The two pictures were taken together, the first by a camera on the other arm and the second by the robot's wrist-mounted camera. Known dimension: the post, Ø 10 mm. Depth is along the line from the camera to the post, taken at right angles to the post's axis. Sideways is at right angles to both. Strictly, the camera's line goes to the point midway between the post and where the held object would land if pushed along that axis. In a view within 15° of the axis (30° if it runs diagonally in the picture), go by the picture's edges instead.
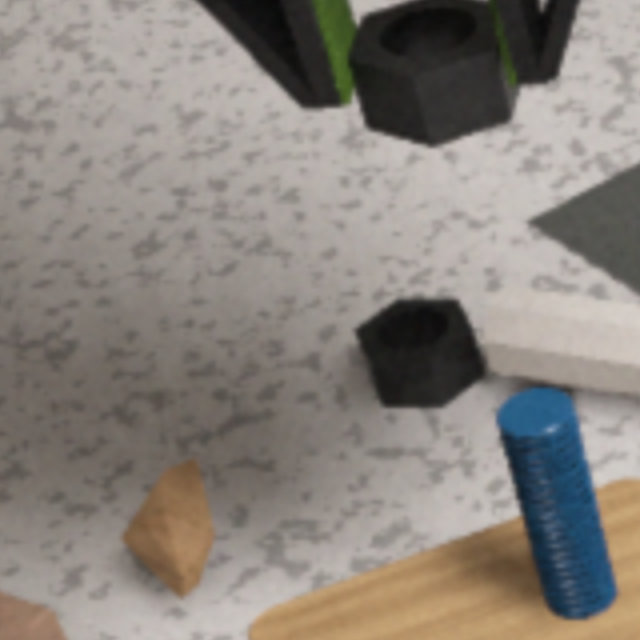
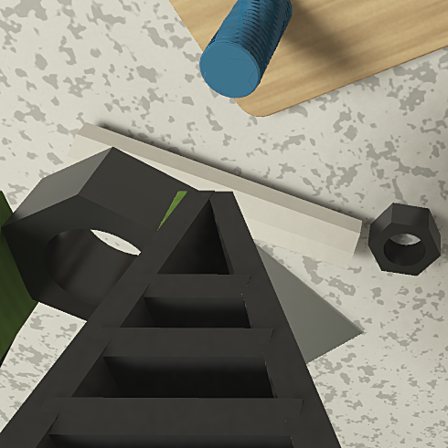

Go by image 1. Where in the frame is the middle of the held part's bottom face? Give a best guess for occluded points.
(446, 104)

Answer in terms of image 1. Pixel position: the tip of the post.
(534, 410)

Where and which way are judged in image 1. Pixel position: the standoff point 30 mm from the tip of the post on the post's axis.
(480, 194)

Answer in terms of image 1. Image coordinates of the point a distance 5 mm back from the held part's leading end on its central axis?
(435, 62)

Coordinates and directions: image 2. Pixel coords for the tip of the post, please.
(229, 71)

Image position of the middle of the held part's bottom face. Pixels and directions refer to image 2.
(132, 218)

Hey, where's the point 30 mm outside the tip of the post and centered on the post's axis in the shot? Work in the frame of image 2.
(170, 174)

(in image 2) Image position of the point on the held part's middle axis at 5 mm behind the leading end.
(114, 248)

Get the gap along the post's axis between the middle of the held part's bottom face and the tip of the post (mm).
42.7

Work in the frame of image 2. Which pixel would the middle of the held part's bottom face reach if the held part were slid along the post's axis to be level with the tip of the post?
(230, 55)

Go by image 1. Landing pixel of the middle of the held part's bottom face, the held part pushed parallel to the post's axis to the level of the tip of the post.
(528, 424)

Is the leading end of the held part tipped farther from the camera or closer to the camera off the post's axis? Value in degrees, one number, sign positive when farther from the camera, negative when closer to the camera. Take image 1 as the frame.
0

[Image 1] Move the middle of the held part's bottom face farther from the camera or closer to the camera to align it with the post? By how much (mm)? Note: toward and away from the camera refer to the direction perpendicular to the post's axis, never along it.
2.6 mm farther

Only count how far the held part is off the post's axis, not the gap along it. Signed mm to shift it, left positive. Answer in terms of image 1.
-1.2 mm

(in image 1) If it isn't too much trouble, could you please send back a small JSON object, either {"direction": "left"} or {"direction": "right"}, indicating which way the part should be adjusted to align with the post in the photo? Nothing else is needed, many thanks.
{"direction": "right"}
